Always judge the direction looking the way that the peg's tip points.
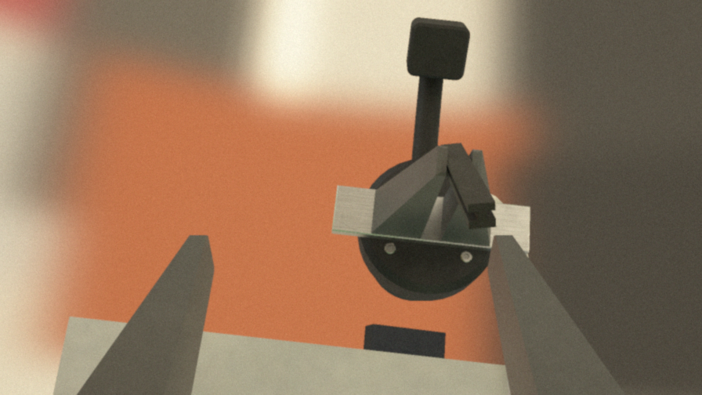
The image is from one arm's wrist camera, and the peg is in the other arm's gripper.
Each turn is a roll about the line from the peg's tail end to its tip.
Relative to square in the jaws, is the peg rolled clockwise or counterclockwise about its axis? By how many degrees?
12 deg clockwise
